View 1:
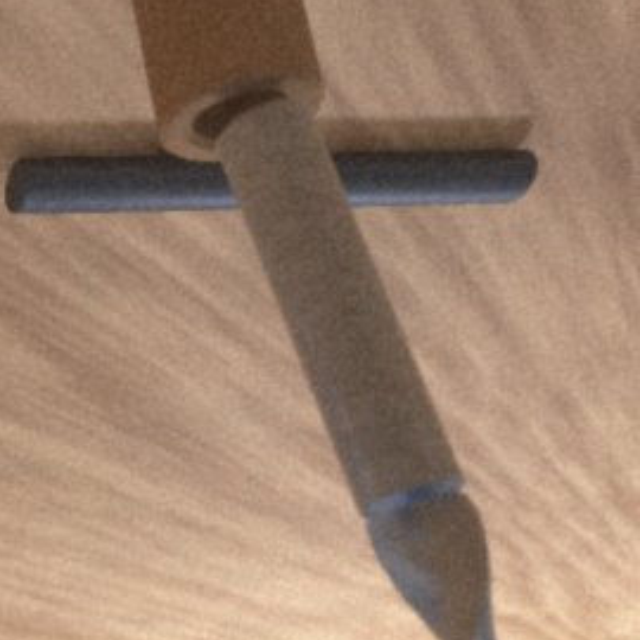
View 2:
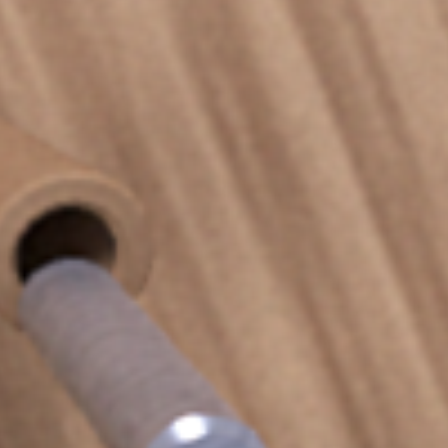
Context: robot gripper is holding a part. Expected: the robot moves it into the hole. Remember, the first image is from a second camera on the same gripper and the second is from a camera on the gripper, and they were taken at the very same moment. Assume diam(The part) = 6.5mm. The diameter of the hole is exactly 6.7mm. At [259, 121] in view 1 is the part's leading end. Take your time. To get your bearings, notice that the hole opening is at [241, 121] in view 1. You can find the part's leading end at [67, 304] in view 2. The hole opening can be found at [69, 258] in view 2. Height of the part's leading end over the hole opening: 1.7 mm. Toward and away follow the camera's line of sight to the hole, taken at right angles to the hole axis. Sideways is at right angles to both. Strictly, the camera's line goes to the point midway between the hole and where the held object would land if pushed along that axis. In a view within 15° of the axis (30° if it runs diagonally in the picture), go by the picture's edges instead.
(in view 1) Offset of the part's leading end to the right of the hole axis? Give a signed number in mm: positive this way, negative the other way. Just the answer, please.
+1.1
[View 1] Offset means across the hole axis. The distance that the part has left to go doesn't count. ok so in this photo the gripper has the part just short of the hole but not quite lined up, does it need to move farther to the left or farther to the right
farther to the left
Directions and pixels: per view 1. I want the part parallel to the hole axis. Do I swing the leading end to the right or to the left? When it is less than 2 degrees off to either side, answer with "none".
right
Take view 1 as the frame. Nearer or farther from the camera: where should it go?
farther
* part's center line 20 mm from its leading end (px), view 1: [363, 378]
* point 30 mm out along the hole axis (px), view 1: [329, 522]
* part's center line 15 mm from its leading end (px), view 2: [131, 384]
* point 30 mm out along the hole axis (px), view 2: [298, 413]
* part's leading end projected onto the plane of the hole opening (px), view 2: [57, 296]
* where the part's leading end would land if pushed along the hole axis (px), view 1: [254, 99]
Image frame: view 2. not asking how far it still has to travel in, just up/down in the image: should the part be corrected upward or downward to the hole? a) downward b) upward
b
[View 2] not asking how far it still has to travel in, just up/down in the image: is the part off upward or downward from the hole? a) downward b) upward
a
